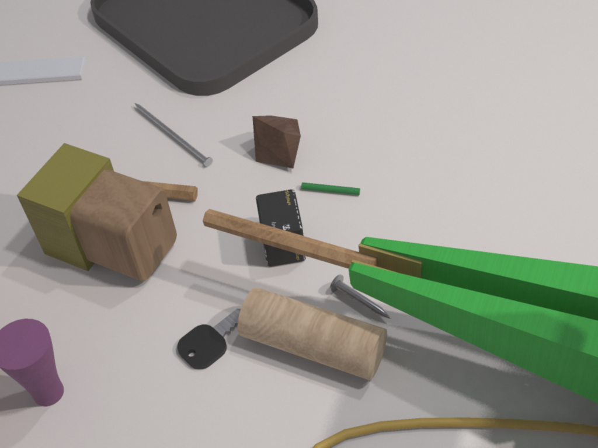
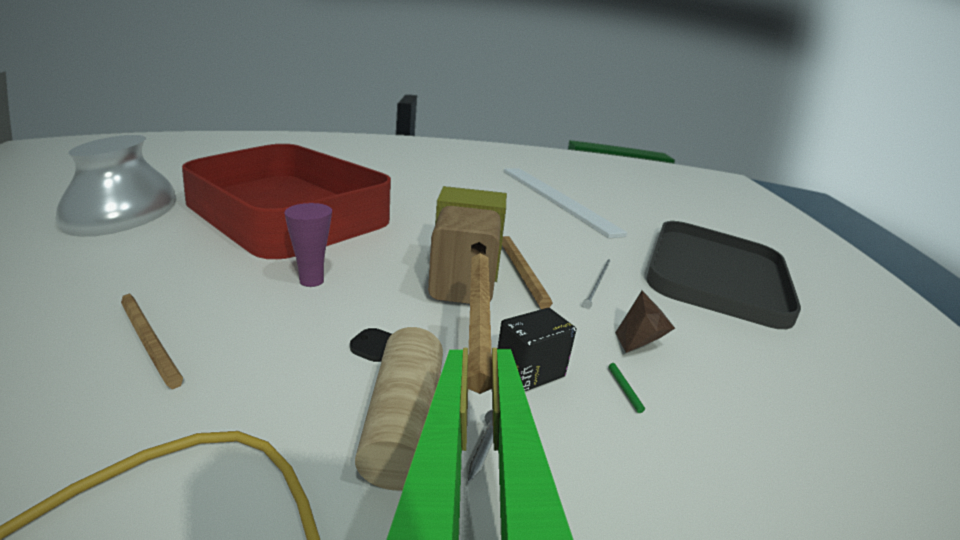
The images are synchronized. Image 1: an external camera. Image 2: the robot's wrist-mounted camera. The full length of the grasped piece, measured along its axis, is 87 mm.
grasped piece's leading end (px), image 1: (206, 217)
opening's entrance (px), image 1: (157, 211)
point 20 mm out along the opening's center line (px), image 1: (191, 223)
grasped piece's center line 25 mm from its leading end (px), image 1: (253, 230)
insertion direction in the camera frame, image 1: [-0.89, -0.30, 0.34]
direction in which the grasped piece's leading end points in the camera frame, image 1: [-0.91, -0.26, 0.31]
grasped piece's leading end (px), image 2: (479, 261)
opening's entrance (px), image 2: (478, 249)
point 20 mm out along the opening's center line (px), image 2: (475, 266)
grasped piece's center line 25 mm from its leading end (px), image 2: (479, 288)
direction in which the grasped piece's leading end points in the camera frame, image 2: [0.00, -0.44, 0.90]
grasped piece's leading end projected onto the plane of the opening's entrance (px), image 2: (483, 237)
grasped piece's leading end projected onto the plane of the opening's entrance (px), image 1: (156, 199)
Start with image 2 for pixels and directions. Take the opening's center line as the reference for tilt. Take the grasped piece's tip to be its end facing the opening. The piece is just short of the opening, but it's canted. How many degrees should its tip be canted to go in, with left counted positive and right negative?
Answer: -3°
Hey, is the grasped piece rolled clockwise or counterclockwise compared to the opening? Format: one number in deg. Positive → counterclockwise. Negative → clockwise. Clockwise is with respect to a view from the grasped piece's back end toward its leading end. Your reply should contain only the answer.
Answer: +6
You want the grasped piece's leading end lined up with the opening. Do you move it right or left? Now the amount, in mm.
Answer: 1.6 mm left
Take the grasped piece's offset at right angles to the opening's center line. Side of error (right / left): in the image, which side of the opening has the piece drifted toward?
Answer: Right
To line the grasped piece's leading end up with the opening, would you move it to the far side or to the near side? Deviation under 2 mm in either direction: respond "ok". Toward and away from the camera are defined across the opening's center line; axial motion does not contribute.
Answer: far side
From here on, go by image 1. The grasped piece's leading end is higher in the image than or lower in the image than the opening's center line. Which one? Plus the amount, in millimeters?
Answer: 5.4 mm higher
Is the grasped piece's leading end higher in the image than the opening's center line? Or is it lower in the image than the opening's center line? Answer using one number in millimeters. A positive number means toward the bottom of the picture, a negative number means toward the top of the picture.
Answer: -5.4
